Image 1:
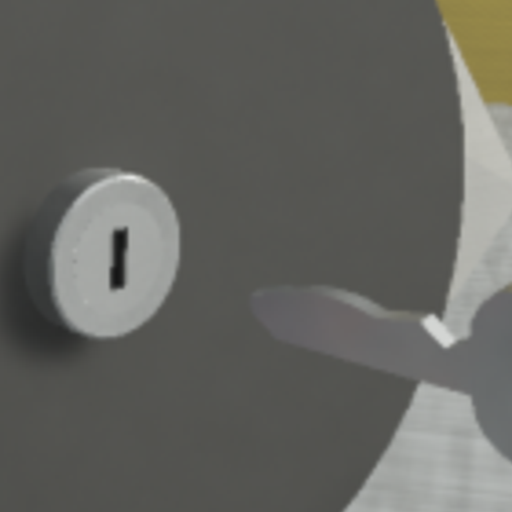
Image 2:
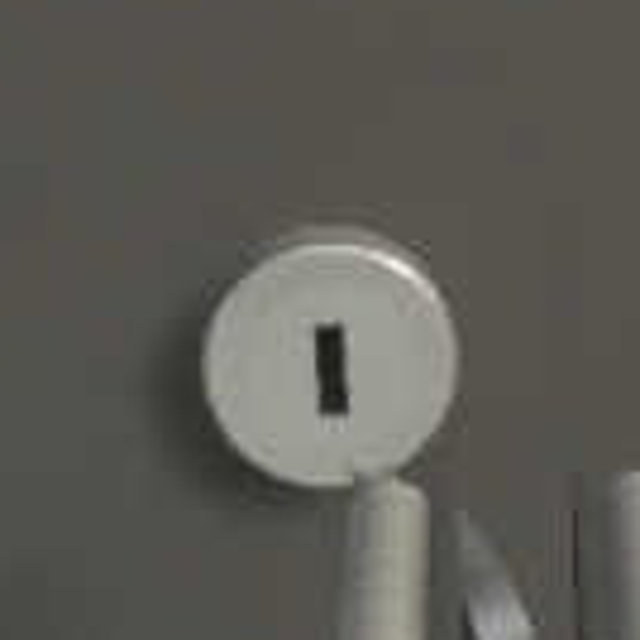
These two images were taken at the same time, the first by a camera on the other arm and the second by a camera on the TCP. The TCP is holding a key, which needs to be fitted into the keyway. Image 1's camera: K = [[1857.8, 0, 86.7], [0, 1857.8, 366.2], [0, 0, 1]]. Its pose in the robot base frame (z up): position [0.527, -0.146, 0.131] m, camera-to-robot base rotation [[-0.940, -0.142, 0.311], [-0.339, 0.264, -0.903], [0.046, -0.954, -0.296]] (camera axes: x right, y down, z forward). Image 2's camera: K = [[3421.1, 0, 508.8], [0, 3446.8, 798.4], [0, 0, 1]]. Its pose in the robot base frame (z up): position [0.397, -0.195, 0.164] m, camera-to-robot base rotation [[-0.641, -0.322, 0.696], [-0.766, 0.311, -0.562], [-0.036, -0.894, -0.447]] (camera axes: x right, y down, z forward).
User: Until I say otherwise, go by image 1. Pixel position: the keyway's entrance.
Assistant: (118, 259)

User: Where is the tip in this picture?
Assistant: (256, 300)

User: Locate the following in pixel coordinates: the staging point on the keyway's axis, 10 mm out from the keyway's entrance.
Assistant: (177, 279)

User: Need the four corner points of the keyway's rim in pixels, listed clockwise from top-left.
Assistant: (112, 229), (128, 226), (124, 288), (109, 290)

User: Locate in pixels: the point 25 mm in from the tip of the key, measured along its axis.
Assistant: (465, 358)

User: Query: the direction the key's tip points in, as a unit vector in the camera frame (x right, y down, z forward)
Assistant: [-0.71, -0.24, 0.66]

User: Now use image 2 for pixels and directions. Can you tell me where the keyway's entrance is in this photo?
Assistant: (331, 370)

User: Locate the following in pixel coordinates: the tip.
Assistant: (362, 470)

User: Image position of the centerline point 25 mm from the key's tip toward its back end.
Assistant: (455, 611)

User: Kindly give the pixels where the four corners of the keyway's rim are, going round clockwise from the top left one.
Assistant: (313, 325), (343, 322), (349, 414), (318, 417)

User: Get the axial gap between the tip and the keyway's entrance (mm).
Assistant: 22.0 mm

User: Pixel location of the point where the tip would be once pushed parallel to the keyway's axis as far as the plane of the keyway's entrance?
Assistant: (333, 362)

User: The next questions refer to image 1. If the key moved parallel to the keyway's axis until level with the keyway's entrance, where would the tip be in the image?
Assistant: (120, 253)

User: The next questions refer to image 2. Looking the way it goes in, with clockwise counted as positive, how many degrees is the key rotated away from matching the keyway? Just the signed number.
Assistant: -15

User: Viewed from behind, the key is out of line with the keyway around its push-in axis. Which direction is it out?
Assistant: Counterclockwise

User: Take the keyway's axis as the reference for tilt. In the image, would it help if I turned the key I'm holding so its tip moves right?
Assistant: Yes

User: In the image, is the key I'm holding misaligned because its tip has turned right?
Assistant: No
